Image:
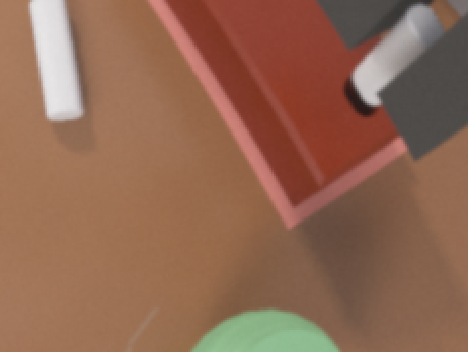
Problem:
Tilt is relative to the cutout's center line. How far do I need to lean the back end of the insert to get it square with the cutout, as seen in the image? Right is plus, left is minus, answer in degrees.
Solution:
-3°
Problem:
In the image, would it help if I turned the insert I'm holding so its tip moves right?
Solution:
Yes
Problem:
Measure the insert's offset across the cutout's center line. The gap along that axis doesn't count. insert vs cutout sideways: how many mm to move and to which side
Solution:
2 mm, right
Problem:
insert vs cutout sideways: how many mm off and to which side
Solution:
2 mm, left
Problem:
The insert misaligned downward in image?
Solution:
Yes
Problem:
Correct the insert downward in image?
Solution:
No
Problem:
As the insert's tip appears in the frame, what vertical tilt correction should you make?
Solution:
Tip tilted up
